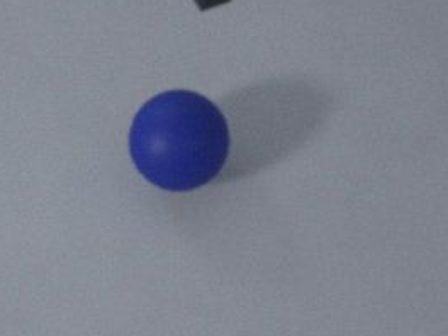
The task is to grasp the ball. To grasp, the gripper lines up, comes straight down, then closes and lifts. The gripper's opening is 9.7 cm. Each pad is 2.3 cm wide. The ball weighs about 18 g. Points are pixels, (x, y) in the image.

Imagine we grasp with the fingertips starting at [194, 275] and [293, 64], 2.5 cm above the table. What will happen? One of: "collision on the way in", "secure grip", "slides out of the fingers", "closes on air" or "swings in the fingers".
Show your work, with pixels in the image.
Way in: clear.
The fingers overlap it by 0.6 cm from their tips.
They meet a corner or a slope.
That's too steep for friction to hold.
Answer: slides out of the fingers
